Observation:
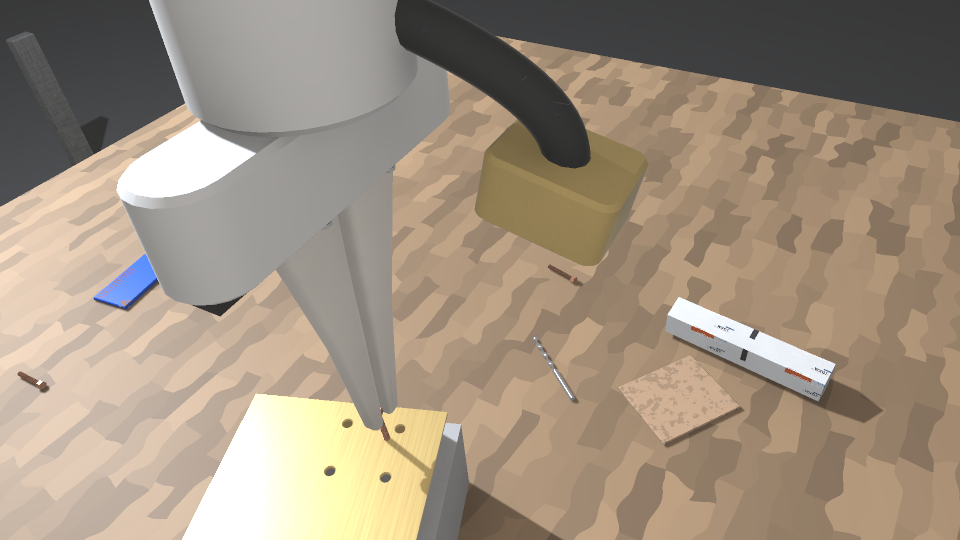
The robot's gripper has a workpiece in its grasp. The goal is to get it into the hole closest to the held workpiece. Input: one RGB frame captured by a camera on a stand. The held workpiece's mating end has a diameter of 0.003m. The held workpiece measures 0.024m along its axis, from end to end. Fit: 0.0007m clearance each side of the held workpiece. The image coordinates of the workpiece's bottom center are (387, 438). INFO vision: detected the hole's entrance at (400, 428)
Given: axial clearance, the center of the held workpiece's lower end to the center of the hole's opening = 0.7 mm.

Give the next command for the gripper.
Tilt the workpiece's back end 4° right and 4° away from the camera, pivoting on its bottom. Shift the workpiece 6.7 mm right and 3.7 mm away from the camera. Then slide it straight in.
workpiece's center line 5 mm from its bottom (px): (384, 432)
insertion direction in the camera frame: [0.07, 0.75, 0.66]
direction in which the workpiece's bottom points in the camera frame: [0.11, 0.68, 0.72]
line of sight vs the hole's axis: 37°
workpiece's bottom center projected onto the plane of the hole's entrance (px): (387, 439)
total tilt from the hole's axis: 6°
